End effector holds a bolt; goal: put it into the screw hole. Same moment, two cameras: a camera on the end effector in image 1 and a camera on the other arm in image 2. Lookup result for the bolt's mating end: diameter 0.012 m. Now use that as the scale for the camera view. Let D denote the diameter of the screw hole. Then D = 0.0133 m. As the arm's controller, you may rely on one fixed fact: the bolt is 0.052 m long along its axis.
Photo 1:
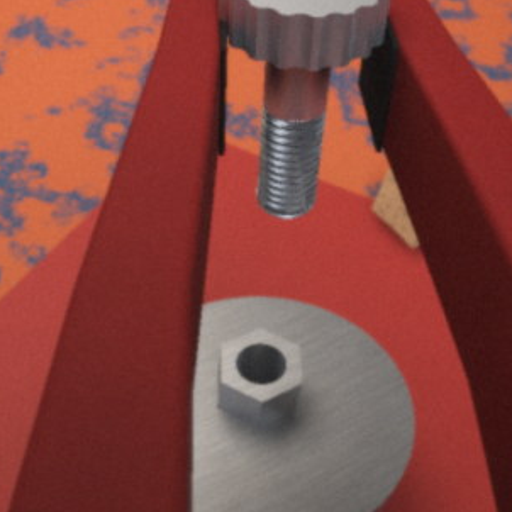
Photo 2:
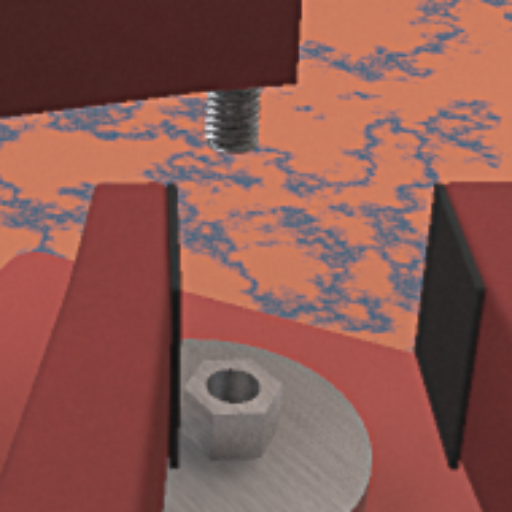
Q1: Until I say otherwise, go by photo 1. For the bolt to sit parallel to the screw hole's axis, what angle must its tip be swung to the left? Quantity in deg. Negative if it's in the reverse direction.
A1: 2

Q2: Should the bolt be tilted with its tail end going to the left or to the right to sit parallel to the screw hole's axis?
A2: Right

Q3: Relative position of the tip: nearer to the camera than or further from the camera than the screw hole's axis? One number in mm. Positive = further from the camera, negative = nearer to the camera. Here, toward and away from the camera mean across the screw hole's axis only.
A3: -4.1

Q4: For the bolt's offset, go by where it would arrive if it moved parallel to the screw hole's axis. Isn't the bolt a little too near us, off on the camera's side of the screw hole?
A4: Yes

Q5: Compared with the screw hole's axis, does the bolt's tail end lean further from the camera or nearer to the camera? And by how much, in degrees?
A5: Nearer, 1°

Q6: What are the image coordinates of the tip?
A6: (285, 199)

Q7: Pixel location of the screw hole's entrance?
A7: (261, 363)

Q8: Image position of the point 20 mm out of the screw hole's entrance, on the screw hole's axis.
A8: (269, 318)

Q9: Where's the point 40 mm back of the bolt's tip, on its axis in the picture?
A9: (300, 32)

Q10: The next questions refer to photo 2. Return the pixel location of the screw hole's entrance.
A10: (233, 386)

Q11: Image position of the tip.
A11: (231, 144)

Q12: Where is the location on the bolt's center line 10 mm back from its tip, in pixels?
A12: (233, 101)

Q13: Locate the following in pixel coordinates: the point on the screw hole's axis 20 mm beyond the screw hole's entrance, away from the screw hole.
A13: (238, 317)

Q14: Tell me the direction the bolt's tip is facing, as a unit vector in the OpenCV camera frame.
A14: [0.00, 0.90, 0.44]

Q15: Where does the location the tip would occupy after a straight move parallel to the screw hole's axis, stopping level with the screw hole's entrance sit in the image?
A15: (216, 382)

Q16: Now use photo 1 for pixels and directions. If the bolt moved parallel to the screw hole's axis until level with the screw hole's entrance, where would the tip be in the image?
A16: (255, 375)

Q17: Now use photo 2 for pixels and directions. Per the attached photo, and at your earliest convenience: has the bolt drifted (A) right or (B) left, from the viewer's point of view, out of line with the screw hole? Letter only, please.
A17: B

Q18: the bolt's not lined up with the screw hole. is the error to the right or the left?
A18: to the left
